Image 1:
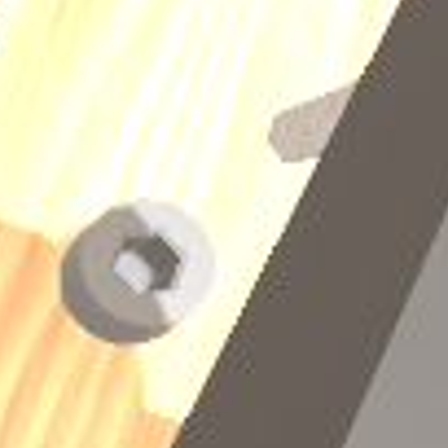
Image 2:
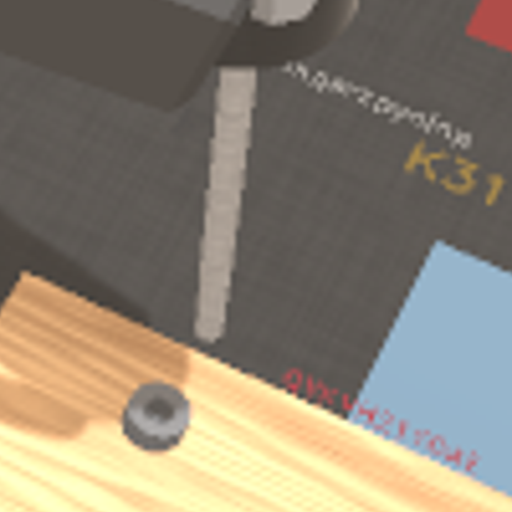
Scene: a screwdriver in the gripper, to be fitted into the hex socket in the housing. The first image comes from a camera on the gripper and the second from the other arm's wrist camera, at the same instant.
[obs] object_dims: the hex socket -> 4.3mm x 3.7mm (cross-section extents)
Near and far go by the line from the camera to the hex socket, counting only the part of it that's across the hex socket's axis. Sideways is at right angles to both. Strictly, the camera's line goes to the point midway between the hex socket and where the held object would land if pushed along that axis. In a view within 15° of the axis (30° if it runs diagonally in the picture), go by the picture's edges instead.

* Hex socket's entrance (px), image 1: (149, 261)
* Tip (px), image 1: (292, 137)
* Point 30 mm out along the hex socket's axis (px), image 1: (334, 104)
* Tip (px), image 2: (208, 331)
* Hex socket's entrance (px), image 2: (160, 409)
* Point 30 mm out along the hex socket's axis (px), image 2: (217, 278)
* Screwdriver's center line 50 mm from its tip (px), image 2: (241, 44)
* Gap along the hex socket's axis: 20.9 mm
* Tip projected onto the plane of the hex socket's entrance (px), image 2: (168, 418)
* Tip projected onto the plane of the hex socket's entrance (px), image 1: (168, 243)
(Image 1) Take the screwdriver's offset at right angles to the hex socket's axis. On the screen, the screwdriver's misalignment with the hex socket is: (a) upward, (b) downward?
(a) upward
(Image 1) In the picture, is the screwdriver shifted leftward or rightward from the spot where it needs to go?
It's shifted rightward.
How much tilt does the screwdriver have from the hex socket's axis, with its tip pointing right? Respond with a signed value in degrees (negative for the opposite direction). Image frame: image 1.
-3
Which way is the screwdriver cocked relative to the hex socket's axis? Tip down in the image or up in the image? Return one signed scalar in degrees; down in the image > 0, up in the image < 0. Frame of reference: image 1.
-10
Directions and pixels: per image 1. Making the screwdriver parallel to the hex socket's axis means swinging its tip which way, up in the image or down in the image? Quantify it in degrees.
Down, 10 degrees
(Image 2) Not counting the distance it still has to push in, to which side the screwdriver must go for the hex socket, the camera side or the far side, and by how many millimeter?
To the far side, 0.8 mm.
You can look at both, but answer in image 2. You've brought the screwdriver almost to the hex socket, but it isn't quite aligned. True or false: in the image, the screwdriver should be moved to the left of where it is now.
True
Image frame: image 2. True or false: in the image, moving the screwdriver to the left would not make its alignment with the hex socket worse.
True
